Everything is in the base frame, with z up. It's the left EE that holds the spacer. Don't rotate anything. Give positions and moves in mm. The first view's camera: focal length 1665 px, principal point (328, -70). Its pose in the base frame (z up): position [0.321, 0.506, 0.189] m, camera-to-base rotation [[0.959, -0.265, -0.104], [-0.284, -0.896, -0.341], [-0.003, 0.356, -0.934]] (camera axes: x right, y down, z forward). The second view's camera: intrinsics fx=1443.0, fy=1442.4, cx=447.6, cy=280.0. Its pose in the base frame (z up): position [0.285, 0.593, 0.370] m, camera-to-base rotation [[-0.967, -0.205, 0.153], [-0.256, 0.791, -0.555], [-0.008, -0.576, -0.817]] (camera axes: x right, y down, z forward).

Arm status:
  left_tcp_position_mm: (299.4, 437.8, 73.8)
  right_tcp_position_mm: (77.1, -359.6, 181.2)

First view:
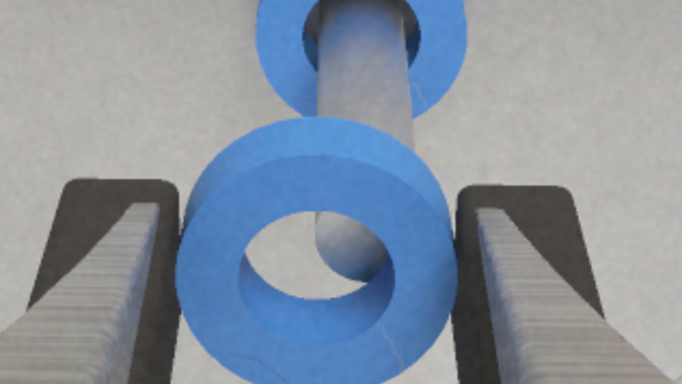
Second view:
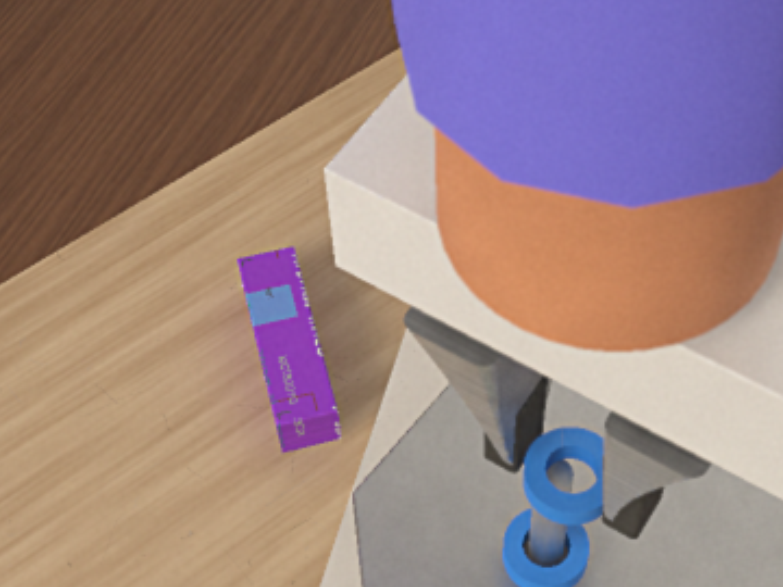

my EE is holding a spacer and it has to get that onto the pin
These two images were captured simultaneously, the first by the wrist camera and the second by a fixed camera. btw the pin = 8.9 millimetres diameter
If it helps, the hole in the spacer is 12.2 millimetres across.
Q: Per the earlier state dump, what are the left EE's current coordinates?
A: (299.4, 437.8, 73.8)
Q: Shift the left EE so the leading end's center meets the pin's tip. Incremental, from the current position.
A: (4.0, -1.3, -0.1)
